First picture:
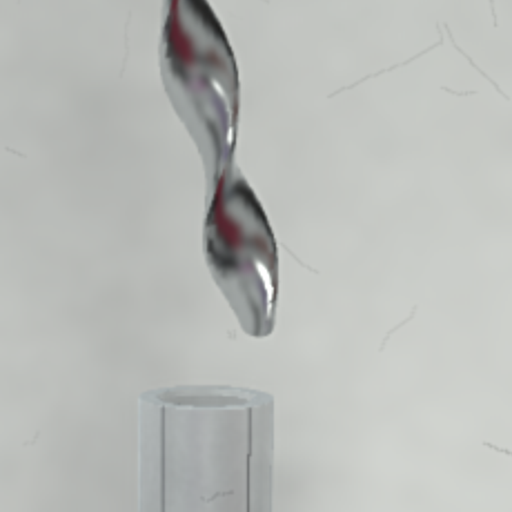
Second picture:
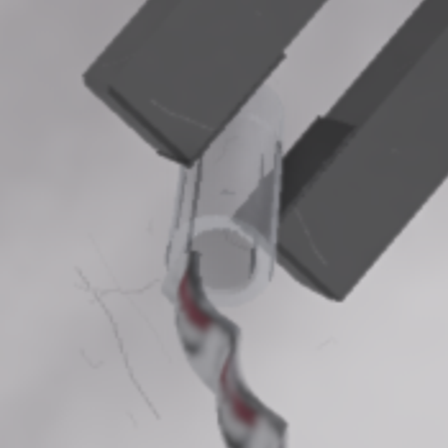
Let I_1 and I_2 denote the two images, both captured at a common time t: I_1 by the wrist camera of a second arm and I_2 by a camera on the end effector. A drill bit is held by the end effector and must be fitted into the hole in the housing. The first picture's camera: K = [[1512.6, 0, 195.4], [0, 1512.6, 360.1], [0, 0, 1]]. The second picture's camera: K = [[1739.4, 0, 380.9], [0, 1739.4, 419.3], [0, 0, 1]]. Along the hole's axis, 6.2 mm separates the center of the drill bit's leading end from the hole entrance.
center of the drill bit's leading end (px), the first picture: (257, 325)
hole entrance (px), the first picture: (206, 397)
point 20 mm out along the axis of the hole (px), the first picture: (208, 163)
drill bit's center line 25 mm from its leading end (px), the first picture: (191, 41)
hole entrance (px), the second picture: (219, 262)
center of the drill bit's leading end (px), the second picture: (180, 273)
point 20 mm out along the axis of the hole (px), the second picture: (206, 373)
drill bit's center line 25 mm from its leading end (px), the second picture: (248, 417)
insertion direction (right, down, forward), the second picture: [-0.01, -0.62, 0.79]
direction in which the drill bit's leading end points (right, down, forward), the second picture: [-0.33, -0.60, 0.73]
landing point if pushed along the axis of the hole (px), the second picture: (185, 241)
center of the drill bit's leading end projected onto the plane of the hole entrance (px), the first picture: (255, 396)

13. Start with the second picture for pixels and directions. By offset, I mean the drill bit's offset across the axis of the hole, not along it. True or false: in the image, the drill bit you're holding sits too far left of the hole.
True

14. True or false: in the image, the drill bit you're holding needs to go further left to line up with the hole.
False

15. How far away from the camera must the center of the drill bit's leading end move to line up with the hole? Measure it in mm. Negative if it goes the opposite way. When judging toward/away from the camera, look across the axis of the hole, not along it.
2

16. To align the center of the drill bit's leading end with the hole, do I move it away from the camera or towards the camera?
away

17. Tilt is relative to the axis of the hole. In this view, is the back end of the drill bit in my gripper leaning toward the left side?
No

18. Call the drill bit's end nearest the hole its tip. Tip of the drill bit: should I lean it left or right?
Right.
